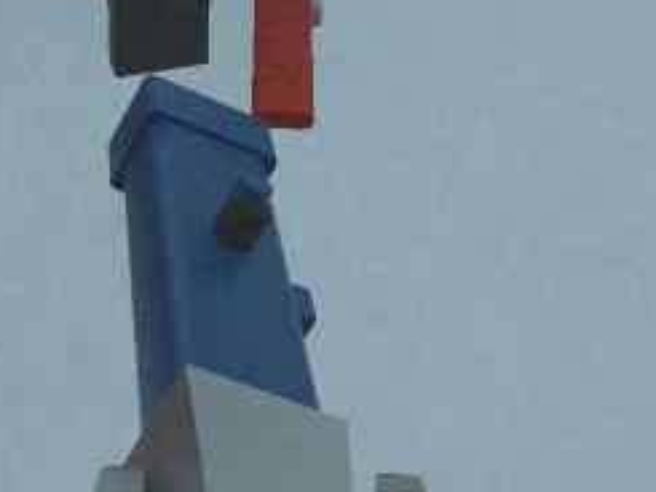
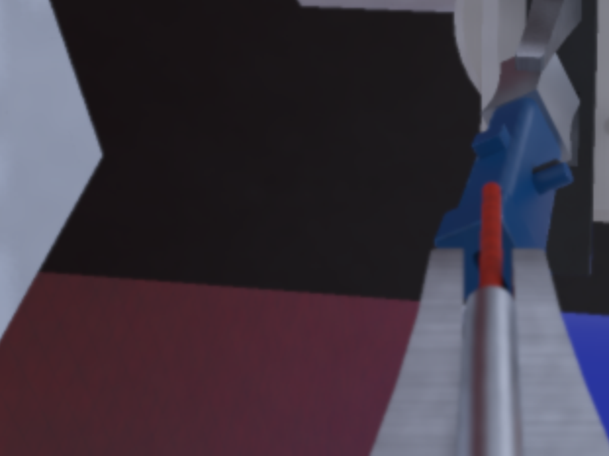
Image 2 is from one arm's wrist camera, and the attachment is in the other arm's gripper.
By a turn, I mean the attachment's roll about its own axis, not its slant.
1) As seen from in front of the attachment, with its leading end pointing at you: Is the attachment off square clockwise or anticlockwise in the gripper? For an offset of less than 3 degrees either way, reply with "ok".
Anticlockwise

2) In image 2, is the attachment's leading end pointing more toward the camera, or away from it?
Toward

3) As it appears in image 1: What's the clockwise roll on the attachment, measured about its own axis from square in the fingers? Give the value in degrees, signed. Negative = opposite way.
26

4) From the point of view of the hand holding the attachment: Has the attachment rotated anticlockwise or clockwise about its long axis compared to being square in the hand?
Clockwise

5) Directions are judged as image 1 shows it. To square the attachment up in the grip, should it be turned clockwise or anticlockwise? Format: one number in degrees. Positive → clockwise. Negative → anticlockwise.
-26
